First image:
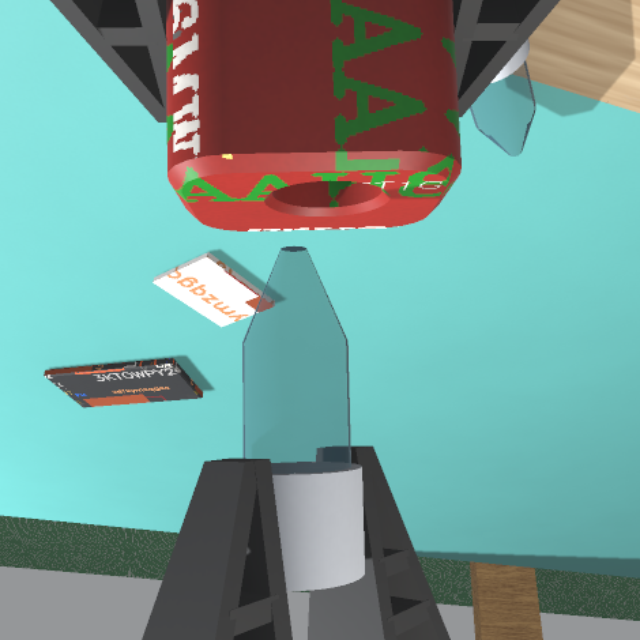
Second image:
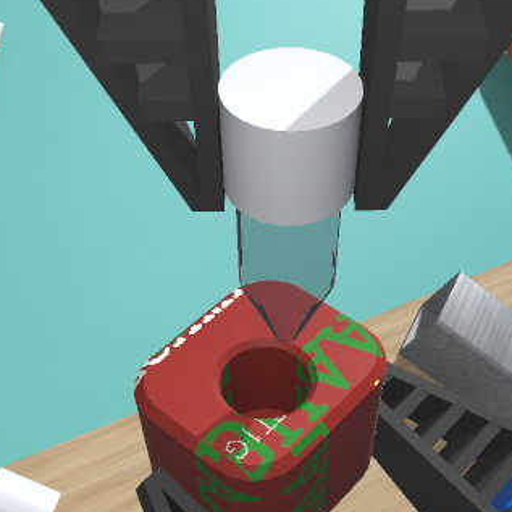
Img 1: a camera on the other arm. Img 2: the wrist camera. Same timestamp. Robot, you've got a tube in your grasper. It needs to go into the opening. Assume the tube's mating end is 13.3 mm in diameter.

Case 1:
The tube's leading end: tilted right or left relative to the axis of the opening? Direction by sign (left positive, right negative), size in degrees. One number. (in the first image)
-1

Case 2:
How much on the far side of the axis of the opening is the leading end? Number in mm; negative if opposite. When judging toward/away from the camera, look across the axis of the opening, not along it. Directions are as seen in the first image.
-0.5

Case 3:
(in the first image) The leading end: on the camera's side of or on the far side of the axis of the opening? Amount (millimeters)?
0.5 mm to the camera's side

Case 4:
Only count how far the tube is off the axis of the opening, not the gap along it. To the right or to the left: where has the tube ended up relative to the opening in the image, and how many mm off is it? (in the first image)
To the left, 4.5 mm

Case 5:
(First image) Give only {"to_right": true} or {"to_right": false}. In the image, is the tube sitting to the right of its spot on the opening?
{"to_right": false}

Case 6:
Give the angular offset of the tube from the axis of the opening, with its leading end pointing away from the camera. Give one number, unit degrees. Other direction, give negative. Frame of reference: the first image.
0
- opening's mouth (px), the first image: [327, 200]
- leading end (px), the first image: [293, 248]
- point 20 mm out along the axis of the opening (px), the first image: [332, 354]
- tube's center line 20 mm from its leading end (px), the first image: [296, 406]
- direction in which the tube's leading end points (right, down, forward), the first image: [-0.02, -0.99, 0.12]
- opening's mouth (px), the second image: [264, 377]
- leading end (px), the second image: [286, 334]
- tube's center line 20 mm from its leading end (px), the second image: [288, 229]
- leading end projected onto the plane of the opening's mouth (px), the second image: [285, 361]
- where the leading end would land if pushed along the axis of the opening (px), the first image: [292, 200]
